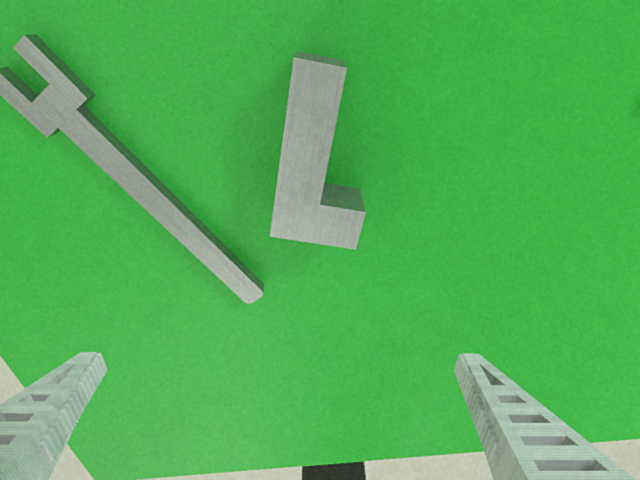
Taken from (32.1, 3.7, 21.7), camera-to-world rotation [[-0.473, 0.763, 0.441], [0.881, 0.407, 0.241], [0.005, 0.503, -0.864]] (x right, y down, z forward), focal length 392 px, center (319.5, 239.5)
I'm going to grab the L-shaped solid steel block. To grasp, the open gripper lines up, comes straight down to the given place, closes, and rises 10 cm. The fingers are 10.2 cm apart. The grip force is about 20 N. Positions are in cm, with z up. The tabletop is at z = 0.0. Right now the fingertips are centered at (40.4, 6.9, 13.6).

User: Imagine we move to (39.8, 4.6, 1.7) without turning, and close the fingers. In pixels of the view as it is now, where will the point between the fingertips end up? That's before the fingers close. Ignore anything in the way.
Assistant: (264, 167)

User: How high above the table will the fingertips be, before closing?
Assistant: 1.7 cm

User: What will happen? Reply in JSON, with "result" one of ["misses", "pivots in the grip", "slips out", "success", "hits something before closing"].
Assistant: {"result": "success"}

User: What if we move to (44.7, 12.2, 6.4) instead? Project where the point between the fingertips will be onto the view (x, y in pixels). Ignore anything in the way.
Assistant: (347, 340)

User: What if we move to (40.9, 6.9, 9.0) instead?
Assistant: (284, 281)

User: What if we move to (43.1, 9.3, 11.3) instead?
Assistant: (312, 380)

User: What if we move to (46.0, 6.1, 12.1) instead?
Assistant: (202, 414)
